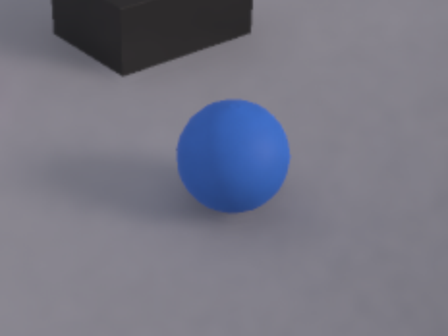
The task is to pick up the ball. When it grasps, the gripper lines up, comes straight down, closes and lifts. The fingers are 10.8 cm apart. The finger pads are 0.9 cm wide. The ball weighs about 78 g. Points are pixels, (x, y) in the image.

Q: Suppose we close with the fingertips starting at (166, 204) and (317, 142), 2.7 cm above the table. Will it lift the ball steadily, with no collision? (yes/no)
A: yes
